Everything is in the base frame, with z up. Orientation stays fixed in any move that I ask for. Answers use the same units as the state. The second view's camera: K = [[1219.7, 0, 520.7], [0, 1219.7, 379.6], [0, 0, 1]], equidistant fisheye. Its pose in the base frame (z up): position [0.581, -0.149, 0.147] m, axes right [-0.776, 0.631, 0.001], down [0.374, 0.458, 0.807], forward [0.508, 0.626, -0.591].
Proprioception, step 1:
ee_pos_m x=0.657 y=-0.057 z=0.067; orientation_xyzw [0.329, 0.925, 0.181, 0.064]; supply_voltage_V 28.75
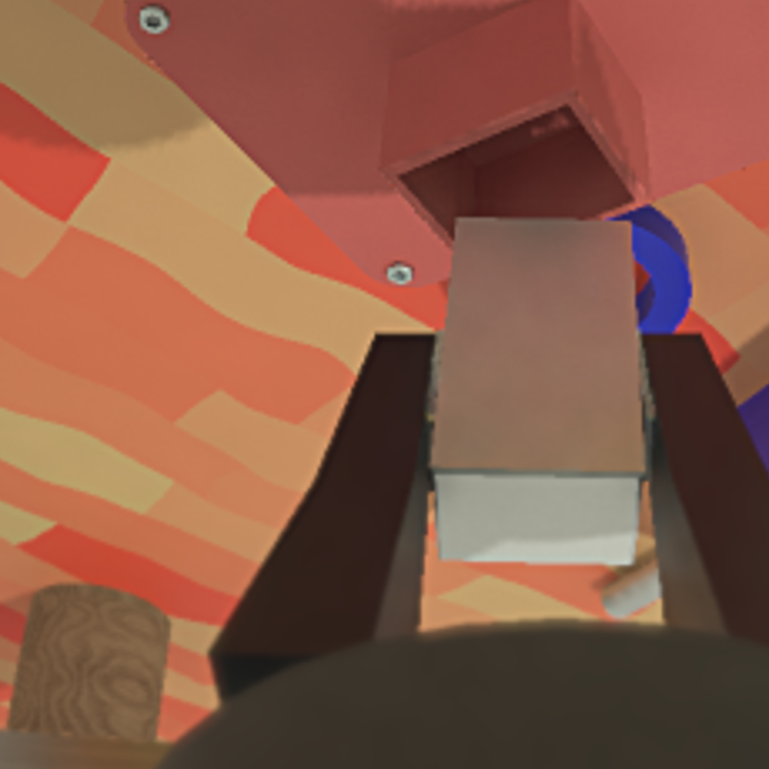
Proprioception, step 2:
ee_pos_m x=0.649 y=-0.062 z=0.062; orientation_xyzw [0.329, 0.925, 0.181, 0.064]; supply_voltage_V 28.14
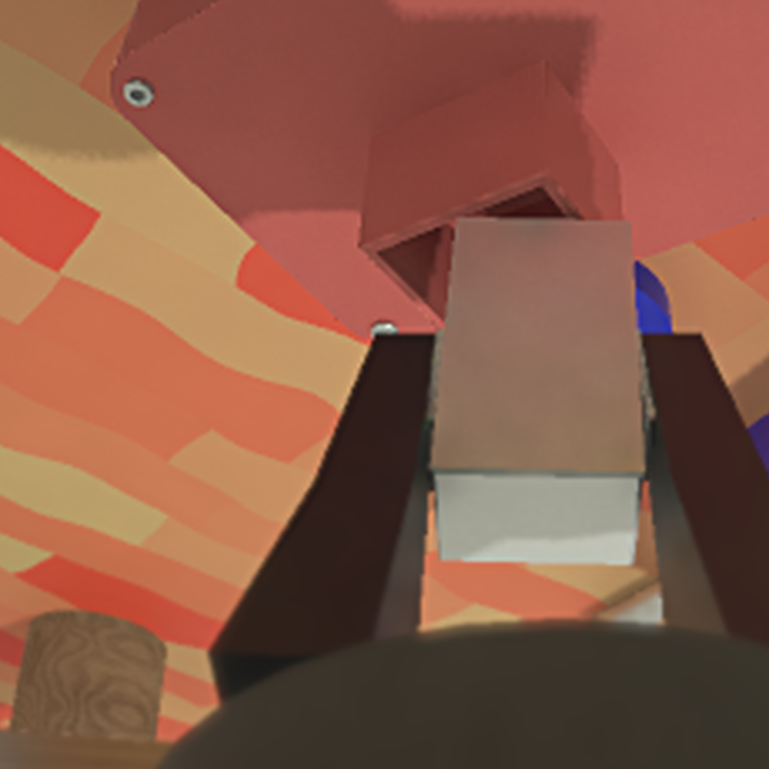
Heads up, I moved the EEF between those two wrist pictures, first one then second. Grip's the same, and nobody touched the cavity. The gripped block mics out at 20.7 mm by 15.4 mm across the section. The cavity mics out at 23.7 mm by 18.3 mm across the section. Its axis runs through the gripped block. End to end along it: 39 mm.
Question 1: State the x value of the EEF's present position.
0.649 m
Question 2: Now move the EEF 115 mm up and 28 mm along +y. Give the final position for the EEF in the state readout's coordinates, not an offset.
x=0.649 y=-0.034 z=0.177
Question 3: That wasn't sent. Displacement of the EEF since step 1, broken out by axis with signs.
x=-0.008 y=-0.005 z=-0.005
